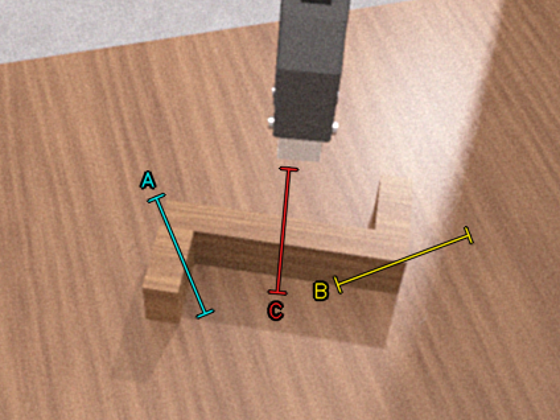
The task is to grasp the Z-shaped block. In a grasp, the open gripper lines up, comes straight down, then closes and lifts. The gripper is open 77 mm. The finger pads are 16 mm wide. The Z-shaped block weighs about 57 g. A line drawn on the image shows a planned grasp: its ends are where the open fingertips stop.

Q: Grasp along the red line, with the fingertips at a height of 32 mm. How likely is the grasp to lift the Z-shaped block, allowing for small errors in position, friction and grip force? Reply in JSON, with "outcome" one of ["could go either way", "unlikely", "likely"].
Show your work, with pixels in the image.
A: Open fingertips: (277, 292) and (288, 169)
Way in: clear.
Between the pads: nothing. They close 4 mm short of it.
Answer: {"outcome": "unlikely"}
